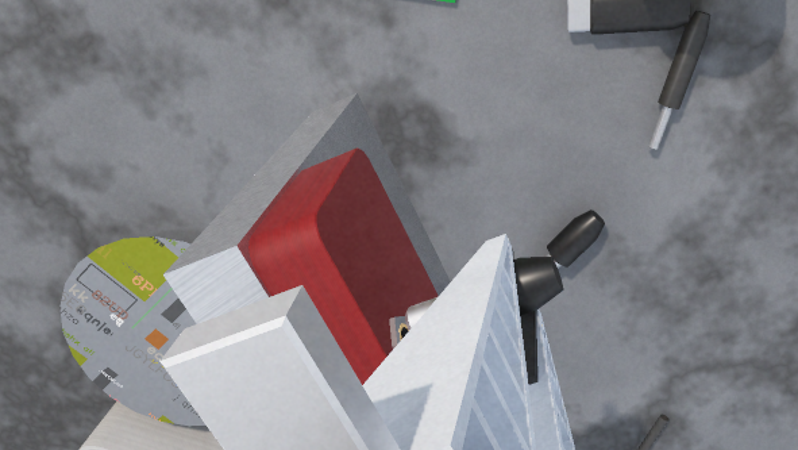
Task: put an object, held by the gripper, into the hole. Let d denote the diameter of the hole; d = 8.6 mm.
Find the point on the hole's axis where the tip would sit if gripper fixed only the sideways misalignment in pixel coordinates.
[435, 333]

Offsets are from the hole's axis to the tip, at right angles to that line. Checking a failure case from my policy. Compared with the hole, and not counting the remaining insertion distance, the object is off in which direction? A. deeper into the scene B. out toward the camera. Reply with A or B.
B

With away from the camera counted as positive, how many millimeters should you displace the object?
16.6 mm

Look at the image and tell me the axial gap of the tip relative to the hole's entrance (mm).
7.9 mm

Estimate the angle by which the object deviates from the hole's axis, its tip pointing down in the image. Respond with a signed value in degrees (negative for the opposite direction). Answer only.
0.0

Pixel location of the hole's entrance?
[408, 342]

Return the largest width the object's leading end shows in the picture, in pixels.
24 px

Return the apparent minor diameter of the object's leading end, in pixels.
8 px

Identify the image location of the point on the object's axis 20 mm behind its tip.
[485, 298]

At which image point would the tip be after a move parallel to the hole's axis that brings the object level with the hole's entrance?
[381, 334]

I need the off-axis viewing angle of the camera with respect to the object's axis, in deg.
70.9°

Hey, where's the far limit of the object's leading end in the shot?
[414, 323]

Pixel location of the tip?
[410, 324]

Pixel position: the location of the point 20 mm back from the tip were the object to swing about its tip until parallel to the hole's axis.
[485, 298]
